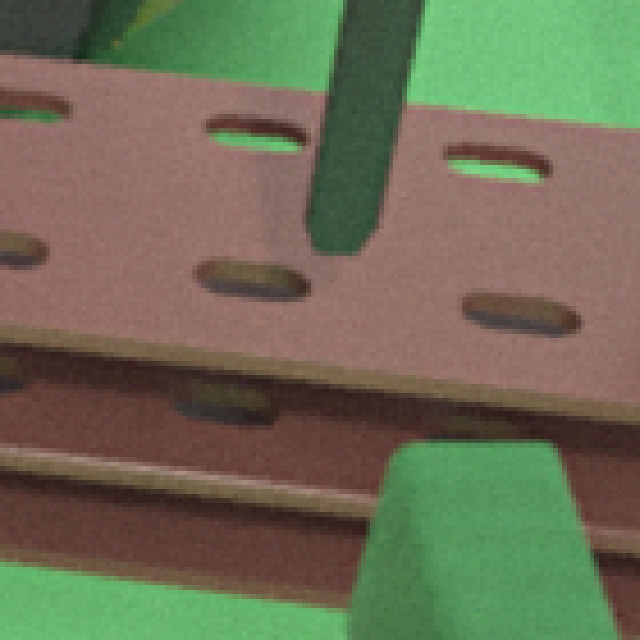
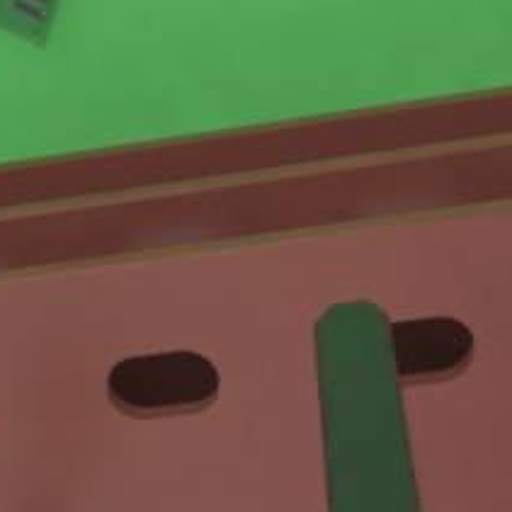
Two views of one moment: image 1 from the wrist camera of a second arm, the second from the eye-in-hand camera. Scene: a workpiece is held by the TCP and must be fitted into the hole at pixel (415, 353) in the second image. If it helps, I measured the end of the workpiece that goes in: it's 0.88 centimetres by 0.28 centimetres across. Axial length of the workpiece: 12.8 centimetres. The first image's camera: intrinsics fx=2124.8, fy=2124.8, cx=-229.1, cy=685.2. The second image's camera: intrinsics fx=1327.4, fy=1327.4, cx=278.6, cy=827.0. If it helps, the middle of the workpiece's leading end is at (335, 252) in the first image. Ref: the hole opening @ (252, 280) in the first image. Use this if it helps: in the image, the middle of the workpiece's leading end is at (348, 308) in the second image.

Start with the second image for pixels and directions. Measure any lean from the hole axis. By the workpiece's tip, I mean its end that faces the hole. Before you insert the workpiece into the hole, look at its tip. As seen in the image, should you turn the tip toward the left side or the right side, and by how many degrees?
The right side, 2 degrees

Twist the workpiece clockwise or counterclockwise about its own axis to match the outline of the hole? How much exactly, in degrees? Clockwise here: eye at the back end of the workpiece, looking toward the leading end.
0 deg

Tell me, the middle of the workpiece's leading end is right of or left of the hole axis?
left

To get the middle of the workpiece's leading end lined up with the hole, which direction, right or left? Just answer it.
right

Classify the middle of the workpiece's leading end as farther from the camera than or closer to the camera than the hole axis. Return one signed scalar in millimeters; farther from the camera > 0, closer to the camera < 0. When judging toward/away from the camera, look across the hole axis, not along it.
-13.9
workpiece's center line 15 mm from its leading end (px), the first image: (358, 136)
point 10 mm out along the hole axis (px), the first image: (267, 210)
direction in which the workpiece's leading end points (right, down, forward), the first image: [0.01, 0.73, 0.68]
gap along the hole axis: 13.3 mm
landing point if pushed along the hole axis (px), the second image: (346, 255)
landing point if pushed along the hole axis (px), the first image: (311, 347)

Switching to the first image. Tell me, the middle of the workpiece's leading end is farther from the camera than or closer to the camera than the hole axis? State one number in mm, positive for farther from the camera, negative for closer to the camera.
-13.1

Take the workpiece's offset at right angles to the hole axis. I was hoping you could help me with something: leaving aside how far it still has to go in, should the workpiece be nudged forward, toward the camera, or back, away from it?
back
